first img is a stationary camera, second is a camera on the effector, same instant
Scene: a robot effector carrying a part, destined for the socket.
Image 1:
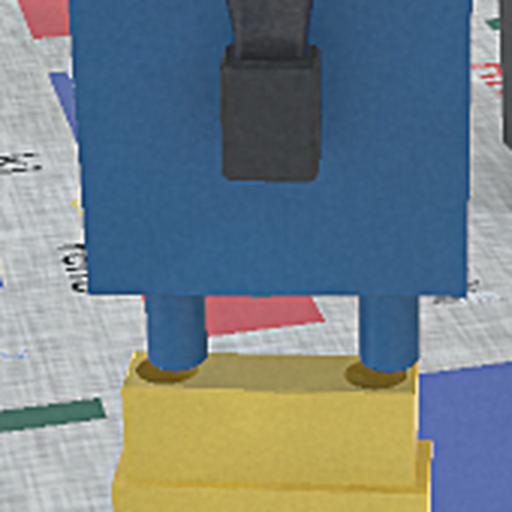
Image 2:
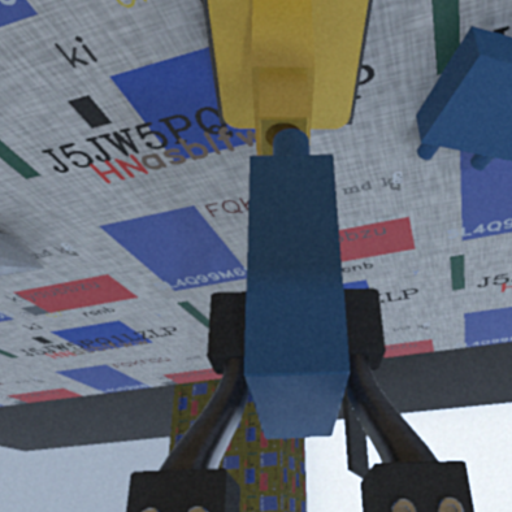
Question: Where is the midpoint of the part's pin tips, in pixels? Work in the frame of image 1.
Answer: [283, 359]
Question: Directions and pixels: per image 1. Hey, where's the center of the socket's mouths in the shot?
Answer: [271, 371]
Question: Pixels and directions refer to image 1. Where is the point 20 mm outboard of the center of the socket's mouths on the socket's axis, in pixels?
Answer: [267, 247]
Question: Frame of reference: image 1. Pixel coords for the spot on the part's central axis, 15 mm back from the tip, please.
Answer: [281, 265]
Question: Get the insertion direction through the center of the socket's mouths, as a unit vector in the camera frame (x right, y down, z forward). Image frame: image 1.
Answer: [0.01, 0.88, 0.47]
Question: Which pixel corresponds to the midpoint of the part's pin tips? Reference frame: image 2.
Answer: [292, 181]
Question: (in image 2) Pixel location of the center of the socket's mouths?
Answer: [283, 177]
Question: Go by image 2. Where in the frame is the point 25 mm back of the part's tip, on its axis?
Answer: [294, 261]
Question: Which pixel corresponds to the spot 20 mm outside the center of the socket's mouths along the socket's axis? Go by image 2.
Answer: [284, 238]
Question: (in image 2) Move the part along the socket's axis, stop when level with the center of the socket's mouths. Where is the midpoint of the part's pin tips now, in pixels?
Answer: [292, 172]
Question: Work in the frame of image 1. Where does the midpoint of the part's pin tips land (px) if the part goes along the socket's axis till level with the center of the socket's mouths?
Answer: [284, 379]
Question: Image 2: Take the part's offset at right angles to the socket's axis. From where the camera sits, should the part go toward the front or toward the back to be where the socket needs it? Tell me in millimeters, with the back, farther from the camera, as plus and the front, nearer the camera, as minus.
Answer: +2 mm
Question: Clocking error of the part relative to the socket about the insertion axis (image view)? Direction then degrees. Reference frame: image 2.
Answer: CCW 2 deg
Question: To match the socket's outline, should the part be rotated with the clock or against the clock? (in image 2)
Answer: with
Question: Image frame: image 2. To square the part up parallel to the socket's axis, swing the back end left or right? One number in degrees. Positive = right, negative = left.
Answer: 0
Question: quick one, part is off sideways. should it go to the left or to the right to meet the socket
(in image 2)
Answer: to the left
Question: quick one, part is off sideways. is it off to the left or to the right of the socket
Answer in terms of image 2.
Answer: to the right
